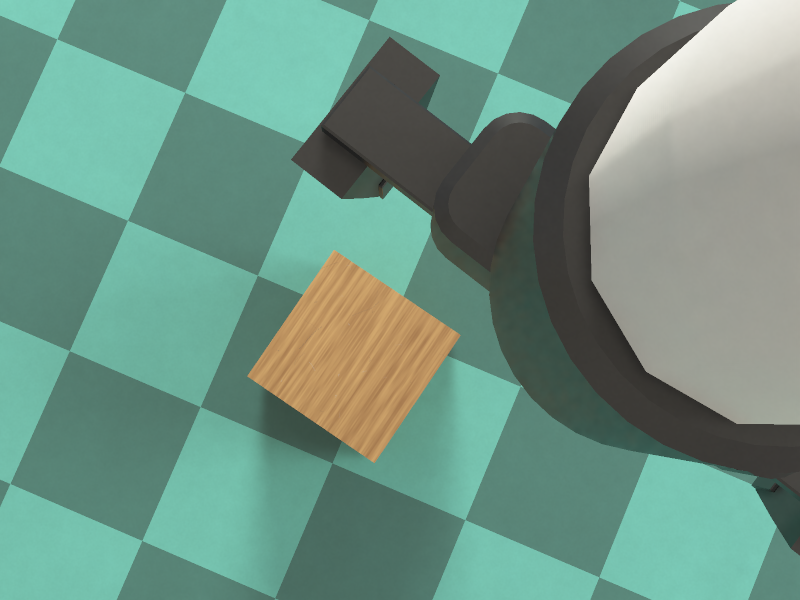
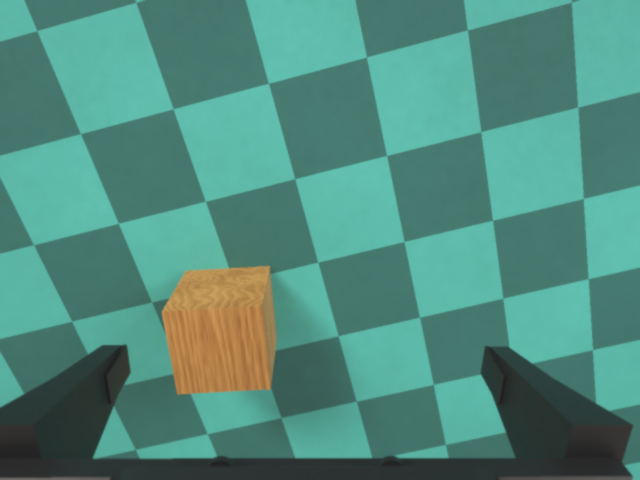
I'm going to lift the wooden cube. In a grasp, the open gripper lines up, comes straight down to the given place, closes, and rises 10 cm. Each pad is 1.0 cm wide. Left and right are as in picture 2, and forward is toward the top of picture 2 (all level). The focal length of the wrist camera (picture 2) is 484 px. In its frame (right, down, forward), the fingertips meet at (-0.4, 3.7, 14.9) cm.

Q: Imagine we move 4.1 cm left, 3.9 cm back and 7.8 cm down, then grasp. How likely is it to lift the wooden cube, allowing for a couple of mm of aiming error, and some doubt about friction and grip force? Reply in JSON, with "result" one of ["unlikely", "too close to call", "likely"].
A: {"result": "likely"}

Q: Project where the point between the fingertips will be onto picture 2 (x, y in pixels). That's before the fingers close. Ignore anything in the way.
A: (224, 336)

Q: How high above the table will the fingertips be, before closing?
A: 2.6 cm

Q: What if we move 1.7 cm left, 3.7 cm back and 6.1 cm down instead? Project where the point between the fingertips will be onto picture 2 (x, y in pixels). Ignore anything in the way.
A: (271, 350)

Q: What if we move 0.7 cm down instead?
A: (307, 346)

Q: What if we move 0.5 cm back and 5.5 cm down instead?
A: (308, 291)

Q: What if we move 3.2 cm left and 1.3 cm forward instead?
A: (198, 322)
